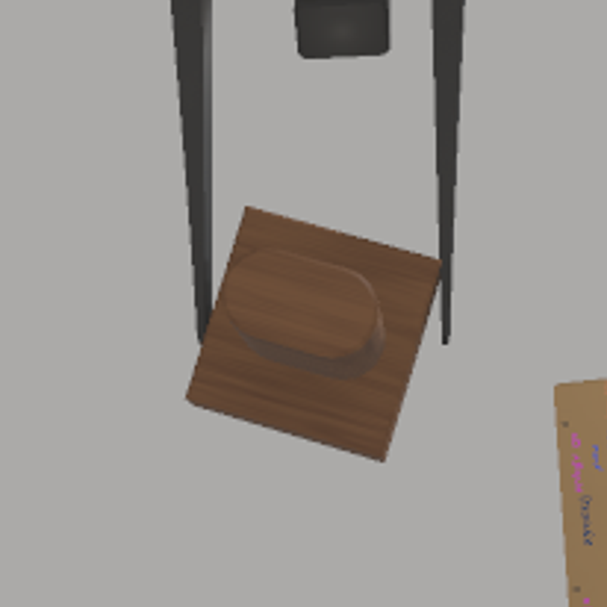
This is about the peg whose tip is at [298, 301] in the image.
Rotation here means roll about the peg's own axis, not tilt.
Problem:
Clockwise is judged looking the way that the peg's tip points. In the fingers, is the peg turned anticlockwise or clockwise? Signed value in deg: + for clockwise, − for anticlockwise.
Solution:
-18.2
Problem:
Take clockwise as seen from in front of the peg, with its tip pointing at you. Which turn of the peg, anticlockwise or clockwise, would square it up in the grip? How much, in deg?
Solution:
anticlockwise, 18.2°
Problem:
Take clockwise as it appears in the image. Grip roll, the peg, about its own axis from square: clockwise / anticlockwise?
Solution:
clockwise
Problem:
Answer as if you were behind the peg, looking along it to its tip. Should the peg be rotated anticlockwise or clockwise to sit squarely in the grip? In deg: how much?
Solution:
clockwise, 18.2°
